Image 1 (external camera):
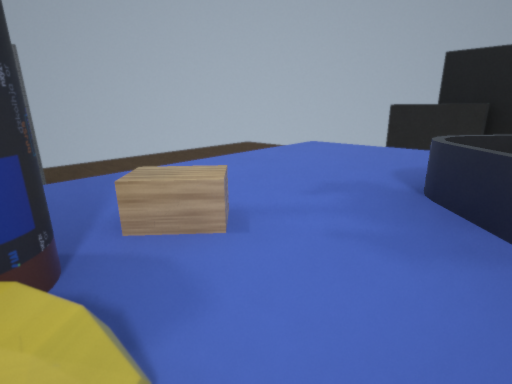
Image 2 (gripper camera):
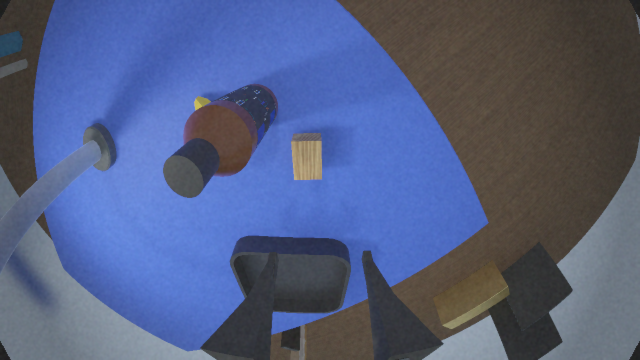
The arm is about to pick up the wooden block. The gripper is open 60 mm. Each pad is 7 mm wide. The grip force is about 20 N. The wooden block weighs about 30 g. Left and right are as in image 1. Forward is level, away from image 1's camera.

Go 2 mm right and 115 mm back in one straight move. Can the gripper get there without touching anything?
Yes.
